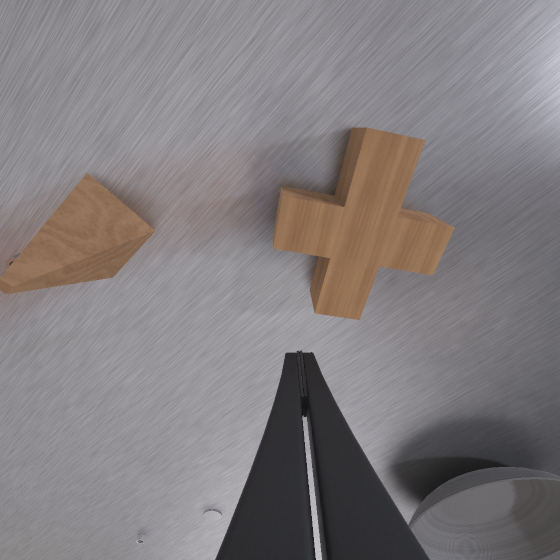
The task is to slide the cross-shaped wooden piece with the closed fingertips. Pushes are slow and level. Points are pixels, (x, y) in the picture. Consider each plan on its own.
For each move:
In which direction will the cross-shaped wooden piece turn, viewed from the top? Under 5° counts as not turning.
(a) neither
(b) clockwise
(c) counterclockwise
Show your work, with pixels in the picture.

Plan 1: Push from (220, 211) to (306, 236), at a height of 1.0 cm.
Center of mass: (356, 229)
Looking along the push, its line passes 1.4 cm right of the center of mass.
Pushing on the right turns it counterclockwise.
Answer: c

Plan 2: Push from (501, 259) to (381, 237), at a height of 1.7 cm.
Center of mass: (356, 229)
Looking along the push, its line passes 0.1 cm left of the center of mass.
That leaves almost no lever to turn it.
Answer: a

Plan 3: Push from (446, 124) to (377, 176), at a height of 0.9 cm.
Center of mass: (356, 229)
Looking along the push, its line passes 1.6 cm right of the center of mass.
Pushing on the right turns it counterclockwise.
Answer: c

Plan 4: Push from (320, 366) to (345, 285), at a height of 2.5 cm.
Center of mass: (356, 229)
Looking along the push, its line passes 0.1 cm right of the center of mass.
That leaves almost no lever to turn it.
Answer: a

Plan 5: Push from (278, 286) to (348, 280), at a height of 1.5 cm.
Center of mass: (356, 229)
Looking along the push, its line passes 3.2 cm right of the center of mass.
Pushing on the right turns it counterclockwise.
Answer: c
